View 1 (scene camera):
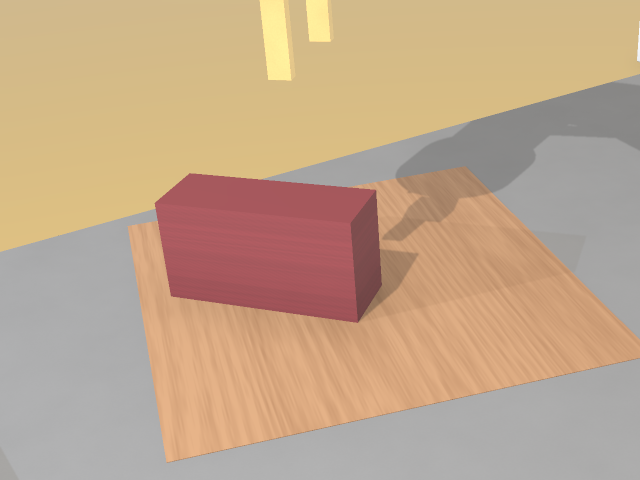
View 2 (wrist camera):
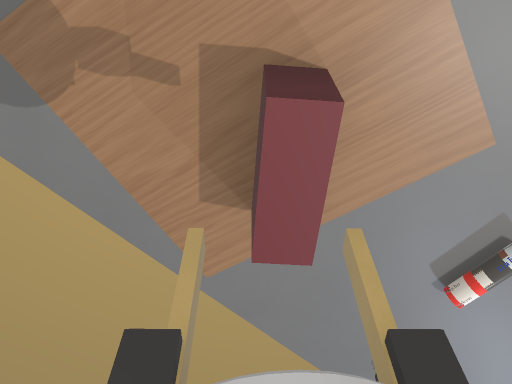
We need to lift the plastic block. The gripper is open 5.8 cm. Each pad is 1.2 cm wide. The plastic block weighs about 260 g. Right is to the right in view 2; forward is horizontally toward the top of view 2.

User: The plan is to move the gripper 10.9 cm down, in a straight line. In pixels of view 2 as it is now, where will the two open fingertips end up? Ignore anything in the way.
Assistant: (221, 129) and (312, 130)

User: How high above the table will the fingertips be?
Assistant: 2.5 cm

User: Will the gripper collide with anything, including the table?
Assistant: Yes.

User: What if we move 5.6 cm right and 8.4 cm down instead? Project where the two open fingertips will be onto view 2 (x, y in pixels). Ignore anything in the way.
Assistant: (313, 146) and (411, 147)

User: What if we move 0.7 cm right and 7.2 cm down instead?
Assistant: (228, 157) and (332, 158)

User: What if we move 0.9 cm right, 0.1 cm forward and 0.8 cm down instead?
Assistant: (226, 224) and (360, 224)
